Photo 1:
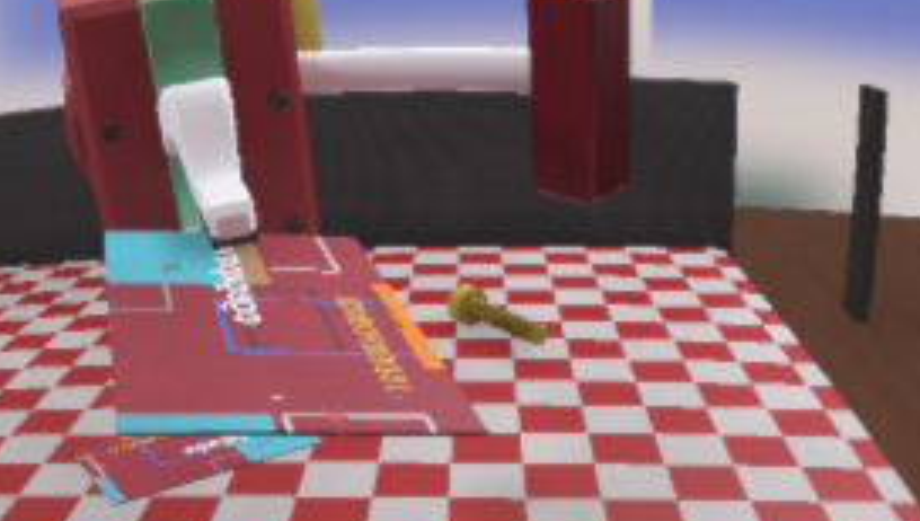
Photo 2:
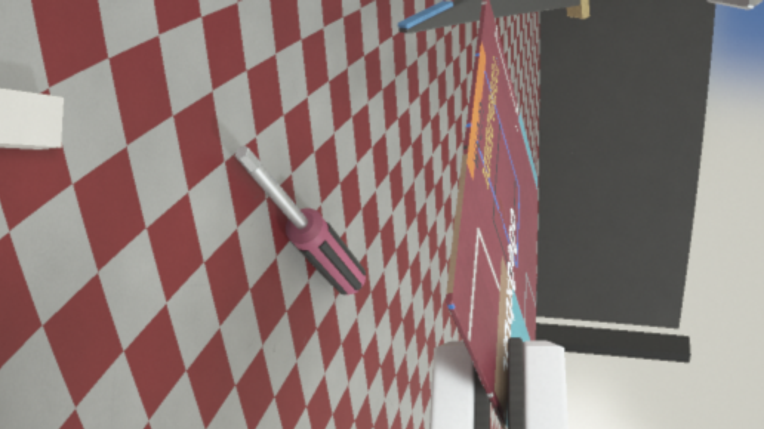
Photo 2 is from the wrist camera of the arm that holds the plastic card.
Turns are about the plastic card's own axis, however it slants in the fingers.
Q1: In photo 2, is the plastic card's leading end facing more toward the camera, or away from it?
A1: Away
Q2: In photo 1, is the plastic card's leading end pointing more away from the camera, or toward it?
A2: Toward
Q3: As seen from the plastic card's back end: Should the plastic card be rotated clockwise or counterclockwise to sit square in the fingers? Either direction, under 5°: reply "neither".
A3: Clockwise
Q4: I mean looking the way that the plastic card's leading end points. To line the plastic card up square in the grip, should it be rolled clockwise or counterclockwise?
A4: Clockwise
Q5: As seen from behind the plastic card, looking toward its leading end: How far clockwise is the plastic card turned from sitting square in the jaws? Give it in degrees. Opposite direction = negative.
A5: -13
